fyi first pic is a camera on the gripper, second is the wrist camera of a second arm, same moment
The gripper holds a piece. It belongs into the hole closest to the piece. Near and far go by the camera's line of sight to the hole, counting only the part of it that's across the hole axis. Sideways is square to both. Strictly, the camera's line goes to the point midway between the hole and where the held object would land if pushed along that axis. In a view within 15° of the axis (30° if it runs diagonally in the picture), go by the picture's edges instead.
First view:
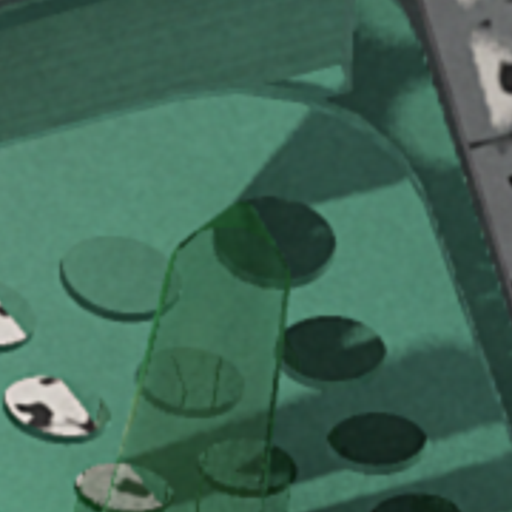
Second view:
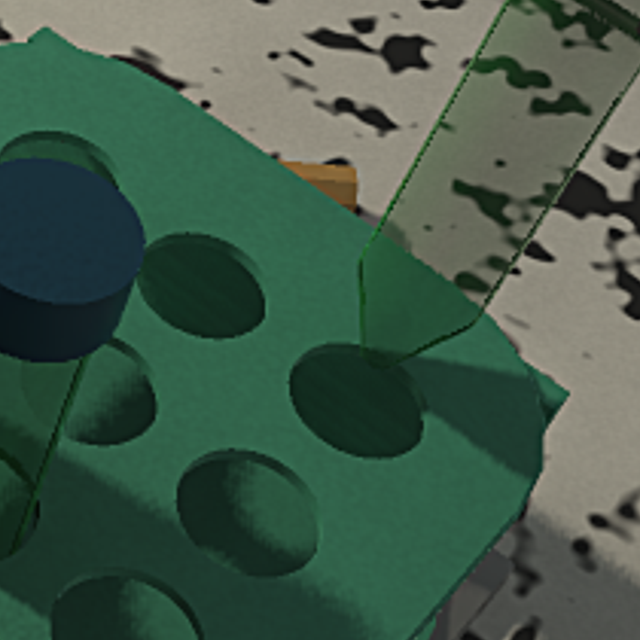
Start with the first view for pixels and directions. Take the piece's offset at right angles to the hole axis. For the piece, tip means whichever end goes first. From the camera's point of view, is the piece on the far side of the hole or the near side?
The near side
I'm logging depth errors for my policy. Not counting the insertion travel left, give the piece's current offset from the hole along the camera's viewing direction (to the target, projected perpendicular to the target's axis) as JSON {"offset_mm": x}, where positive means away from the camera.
{"offset_mm": -3.9}
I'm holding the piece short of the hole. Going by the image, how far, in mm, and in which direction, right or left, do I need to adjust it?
3.7 mm, right
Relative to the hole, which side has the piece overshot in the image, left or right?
Left
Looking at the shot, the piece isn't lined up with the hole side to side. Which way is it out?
Left
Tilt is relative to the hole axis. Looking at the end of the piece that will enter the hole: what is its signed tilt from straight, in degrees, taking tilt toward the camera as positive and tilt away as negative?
-4°
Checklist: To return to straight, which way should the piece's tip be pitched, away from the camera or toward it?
The tip should be pitched 4° toward the camera.
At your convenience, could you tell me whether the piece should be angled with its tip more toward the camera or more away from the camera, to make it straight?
Toward
